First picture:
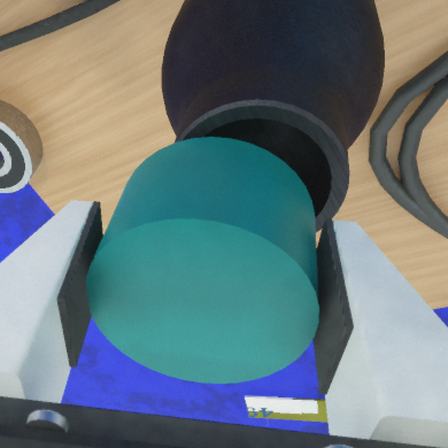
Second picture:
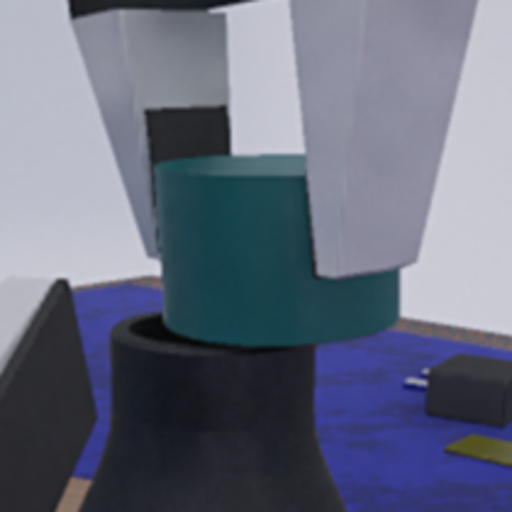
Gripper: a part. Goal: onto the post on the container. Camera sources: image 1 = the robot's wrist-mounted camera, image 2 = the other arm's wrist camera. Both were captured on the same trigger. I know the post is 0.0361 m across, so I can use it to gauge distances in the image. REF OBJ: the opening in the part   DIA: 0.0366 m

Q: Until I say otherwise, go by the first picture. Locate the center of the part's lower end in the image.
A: [214, 224]
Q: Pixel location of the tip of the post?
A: [254, 185]
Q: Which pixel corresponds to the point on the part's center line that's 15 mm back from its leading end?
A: [205, 271]
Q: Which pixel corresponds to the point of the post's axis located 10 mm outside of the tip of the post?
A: [250, 217]
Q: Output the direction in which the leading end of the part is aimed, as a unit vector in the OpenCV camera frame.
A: [0.20, -0.67, 0.71]
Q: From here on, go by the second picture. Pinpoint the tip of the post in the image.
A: [214, 327]
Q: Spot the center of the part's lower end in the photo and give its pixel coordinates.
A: [283, 317]
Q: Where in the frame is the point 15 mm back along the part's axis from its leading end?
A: [280, 231]
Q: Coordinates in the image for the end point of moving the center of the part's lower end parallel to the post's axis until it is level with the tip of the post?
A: [282, 329]
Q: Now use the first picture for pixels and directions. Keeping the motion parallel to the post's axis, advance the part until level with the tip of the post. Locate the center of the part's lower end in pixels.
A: [215, 218]
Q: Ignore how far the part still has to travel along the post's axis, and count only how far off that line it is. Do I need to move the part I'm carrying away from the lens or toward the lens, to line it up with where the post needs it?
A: I need to move it toward the lens.
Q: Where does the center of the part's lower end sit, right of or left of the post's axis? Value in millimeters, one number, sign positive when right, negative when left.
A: -6.8
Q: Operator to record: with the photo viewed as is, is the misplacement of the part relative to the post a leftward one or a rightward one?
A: Leftward
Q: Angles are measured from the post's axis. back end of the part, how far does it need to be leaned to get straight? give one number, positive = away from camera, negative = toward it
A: +3°
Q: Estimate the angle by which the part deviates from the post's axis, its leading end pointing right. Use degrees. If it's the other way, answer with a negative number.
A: 0
